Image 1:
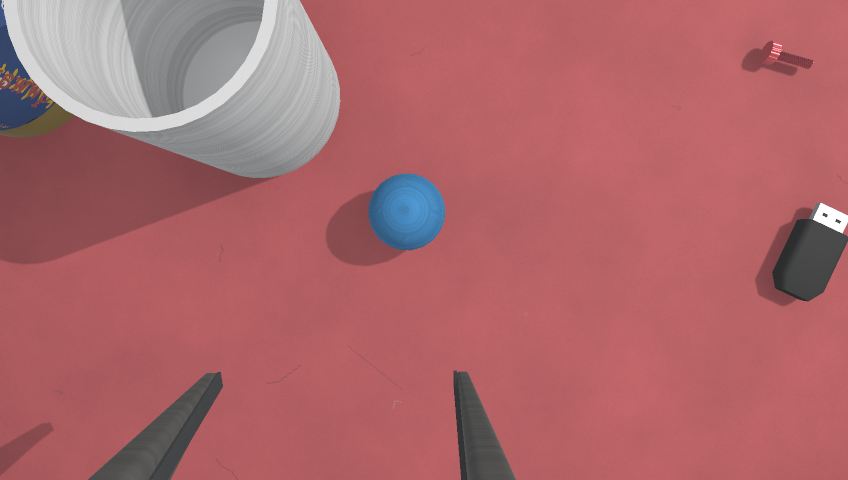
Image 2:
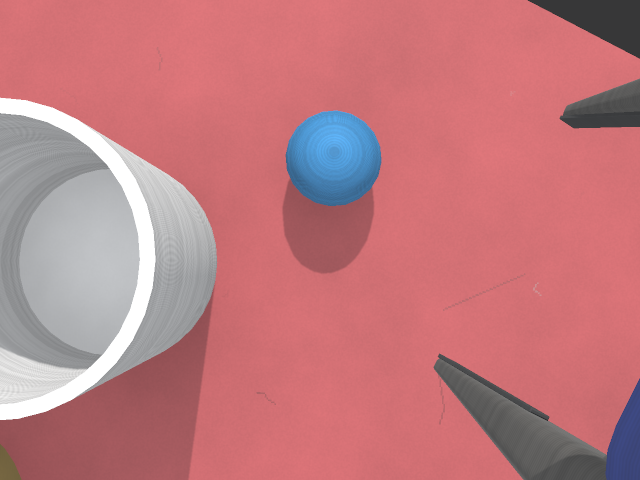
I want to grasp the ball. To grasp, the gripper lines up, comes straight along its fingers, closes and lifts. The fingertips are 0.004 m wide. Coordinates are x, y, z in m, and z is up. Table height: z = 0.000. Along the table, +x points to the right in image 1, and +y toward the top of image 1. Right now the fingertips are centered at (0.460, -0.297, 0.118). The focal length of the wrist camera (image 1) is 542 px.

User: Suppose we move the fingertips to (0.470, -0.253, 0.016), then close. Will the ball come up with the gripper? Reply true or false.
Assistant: true

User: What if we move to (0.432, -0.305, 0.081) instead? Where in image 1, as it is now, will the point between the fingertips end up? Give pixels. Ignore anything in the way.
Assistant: (266, 373)

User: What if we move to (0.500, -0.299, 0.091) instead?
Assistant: (497, 360)

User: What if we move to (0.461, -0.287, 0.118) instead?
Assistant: (342, 332)

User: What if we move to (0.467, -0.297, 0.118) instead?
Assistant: (371, 378)

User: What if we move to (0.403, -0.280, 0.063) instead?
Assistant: (193, 286)

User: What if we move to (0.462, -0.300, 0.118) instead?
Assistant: (348, 390)

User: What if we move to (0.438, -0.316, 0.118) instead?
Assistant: (243, 461)
